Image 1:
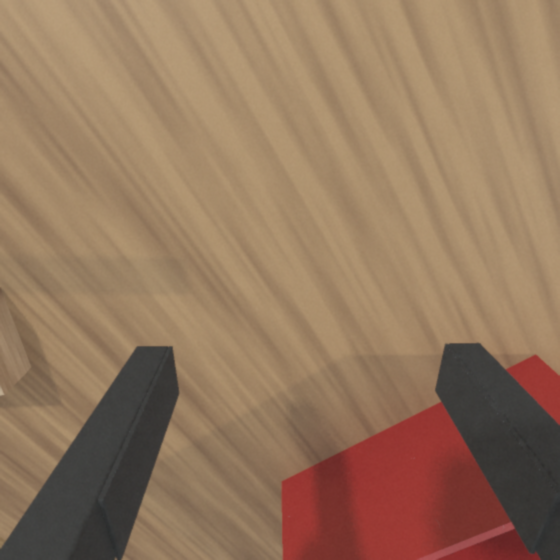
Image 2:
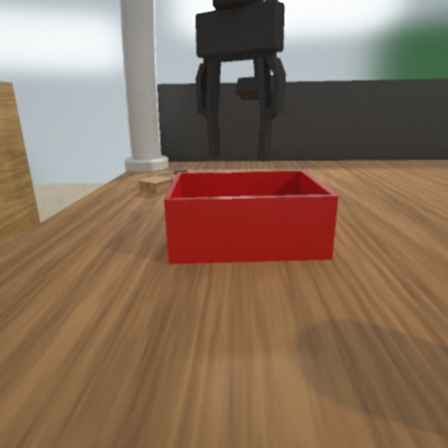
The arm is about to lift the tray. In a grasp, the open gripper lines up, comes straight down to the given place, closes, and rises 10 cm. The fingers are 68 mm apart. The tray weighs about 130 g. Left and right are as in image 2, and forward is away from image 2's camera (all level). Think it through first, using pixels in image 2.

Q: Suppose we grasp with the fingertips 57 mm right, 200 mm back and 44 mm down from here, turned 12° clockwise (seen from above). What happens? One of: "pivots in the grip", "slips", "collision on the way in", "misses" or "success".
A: Open fingertips: (282, 236) and (354, 258)
Their height above the table: 12 mm
Way in: clear.
The fingers overlap it by 44 mm from their tips.
Width at the pads: 18 mm
Once gripped, the pads press on it head-on.
Weight: about 130 g
Center of mass: (245, 217), 76 mm horizontally from the middle of where it's gripped
The pads can hold that.
Answer: success
